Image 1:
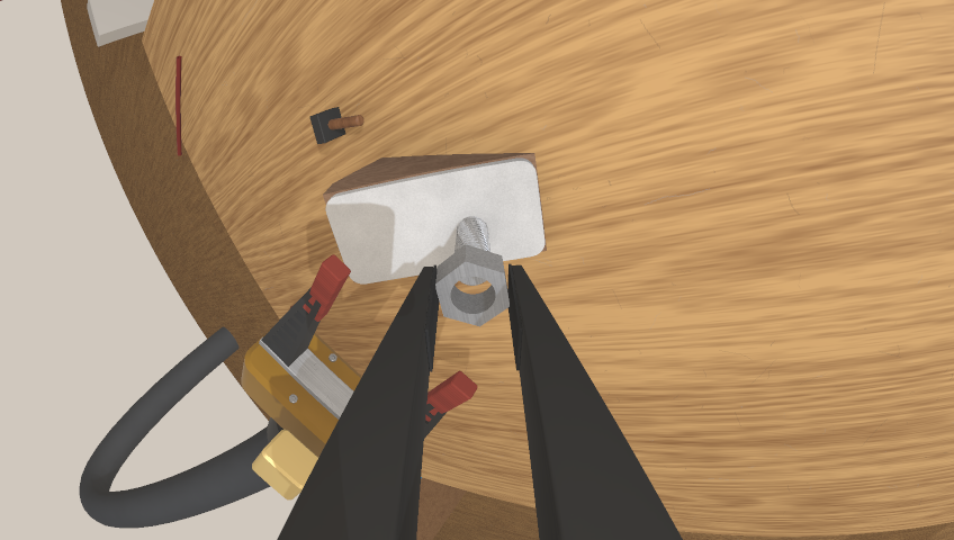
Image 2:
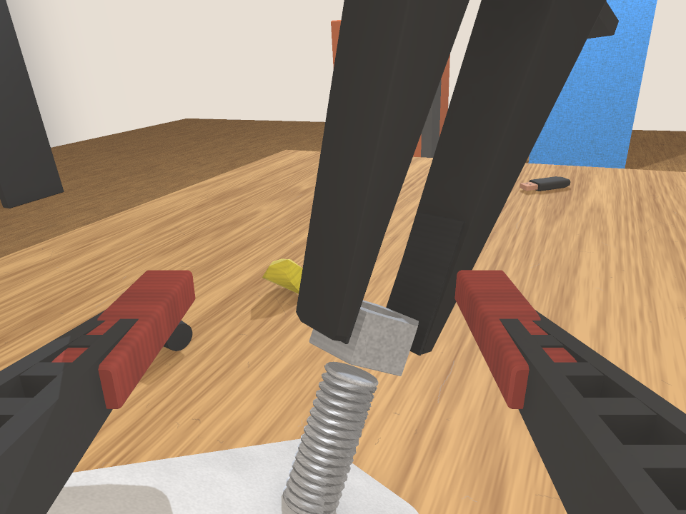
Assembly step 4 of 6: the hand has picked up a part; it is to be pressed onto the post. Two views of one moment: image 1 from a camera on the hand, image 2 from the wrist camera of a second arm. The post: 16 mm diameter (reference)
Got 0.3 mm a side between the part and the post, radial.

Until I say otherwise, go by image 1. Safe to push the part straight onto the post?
Yes. It's lined up and straight, so slide it straight on.
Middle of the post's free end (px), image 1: (472, 270)
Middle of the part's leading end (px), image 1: (472, 276)
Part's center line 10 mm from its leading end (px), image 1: (473, 290)
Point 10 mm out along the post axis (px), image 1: (473, 283)
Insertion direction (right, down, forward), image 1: [-0.02, -0.51, 0.86]
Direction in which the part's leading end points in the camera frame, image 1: [-0.01, -0.51, 0.86]
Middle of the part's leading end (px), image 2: (358, 354)
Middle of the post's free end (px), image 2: (352, 372)
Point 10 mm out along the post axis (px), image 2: (363, 337)
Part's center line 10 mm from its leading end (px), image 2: (369, 320)
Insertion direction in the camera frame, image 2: [-0.31, 0.95, 0.01]
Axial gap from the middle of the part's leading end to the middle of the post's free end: 5.0 mm
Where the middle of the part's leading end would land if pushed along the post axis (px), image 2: (352, 371)
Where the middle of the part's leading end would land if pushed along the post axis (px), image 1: (472, 270)
